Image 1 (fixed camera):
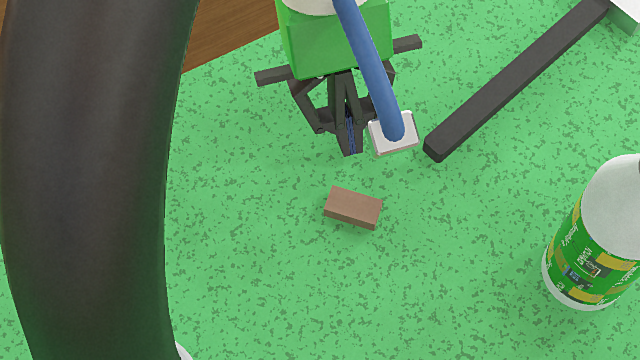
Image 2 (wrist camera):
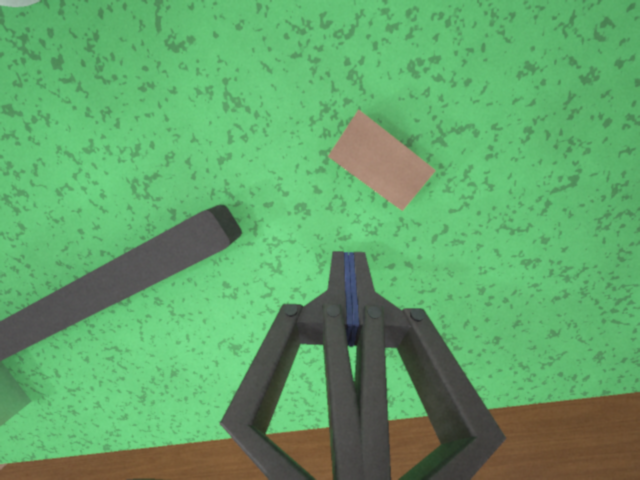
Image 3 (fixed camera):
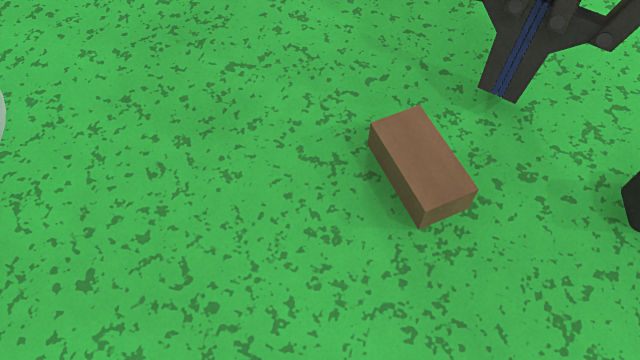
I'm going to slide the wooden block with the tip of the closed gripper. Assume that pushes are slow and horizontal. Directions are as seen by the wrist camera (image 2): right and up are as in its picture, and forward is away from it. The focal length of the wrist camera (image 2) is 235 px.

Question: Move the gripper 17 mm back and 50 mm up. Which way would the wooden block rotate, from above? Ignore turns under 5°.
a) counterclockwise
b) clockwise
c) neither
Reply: b
